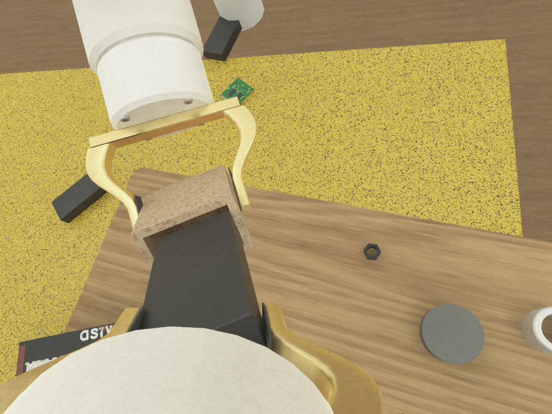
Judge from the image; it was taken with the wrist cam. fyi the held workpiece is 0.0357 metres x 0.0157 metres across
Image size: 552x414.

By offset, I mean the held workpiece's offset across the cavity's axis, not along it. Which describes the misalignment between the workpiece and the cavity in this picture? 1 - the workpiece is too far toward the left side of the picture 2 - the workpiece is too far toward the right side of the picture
2
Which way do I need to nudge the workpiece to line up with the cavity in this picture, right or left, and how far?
Left, 2.7 mm
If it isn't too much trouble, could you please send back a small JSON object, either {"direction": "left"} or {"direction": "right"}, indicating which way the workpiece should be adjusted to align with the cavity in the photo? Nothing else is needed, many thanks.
{"direction": "left"}
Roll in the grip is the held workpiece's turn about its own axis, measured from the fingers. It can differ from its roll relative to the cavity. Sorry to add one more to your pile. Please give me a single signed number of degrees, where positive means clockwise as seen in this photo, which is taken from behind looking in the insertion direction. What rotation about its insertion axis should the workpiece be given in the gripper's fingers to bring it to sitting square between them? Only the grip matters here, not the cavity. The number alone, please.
22
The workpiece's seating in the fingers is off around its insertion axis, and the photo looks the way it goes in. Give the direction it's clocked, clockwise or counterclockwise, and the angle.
counterclockwise, 22°
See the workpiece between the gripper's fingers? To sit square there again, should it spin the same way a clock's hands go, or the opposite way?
It should spin the same way as a clock's hands, by 22°.
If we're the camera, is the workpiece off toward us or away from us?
toward us
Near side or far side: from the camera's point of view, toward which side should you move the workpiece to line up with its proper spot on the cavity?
Far side
